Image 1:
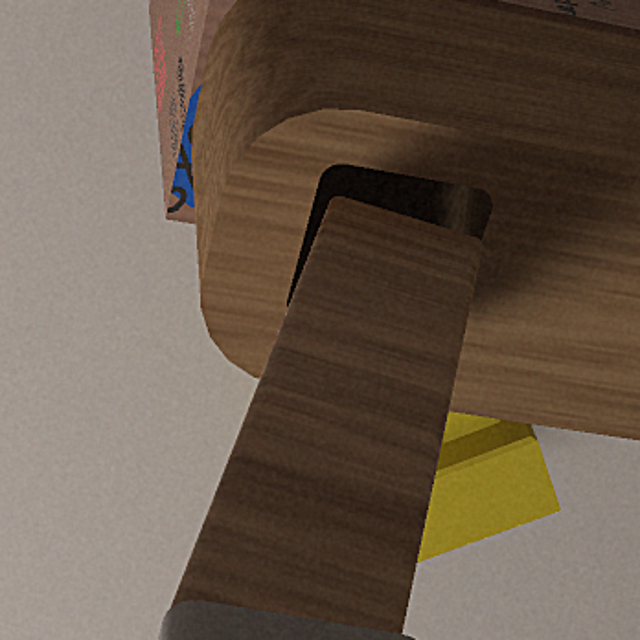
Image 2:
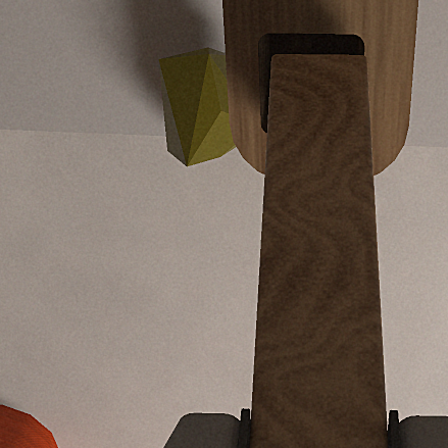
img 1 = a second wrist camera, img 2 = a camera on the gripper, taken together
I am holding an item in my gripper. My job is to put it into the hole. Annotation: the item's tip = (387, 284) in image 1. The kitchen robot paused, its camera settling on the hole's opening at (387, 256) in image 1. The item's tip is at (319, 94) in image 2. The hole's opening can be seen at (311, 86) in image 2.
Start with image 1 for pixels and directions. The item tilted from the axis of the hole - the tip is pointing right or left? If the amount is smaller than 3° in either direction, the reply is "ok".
right
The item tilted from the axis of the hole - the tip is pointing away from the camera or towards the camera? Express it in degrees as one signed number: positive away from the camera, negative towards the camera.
7
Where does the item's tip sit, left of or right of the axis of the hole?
left
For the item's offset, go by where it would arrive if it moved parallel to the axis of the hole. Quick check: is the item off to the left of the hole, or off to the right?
It's off to the left.
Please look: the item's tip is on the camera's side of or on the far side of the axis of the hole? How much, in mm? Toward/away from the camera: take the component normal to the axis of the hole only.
1.3 mm to the far side
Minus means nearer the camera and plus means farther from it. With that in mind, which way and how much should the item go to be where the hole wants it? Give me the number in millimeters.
-1.3 mm
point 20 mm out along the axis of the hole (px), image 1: (411, 353)
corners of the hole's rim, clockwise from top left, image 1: (324, 160), (498, 191), (445, 343), (282, 316)
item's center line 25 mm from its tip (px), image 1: (352, 400)
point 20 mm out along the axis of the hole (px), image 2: (309, 128)
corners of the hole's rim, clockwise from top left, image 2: (257, 32), (365, 34), (361, 136), (261, 135)
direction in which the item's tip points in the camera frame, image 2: [0.00, -0.80, 0.59]
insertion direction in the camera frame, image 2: [0.00, -0.62, 0.79]
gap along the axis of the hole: 3.6 mm
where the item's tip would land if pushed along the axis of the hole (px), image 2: (319, 87)
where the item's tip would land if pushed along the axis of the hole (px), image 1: (383, 267)
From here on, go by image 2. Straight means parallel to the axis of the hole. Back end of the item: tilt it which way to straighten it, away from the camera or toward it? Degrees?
Toward the camera, 15°
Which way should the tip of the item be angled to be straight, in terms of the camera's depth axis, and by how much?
Away from the camera, 15°
